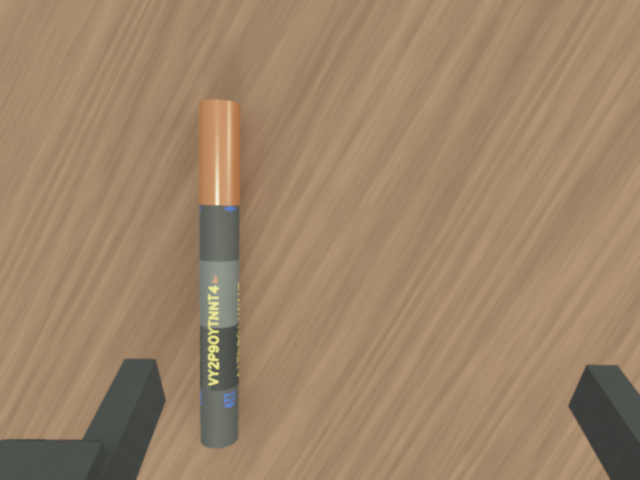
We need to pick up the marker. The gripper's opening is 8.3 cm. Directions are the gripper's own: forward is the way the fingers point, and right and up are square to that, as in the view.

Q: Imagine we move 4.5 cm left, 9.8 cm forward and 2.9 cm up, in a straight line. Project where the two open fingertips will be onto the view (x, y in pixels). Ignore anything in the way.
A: (111, 107) and (340, 110)

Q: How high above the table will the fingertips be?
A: 2.4 cm

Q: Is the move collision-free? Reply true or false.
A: true

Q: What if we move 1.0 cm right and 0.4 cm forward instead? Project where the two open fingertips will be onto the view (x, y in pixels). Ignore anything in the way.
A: (217, 360) and (611, 365)

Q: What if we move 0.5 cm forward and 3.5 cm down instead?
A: (192, 457) and (522, 461)
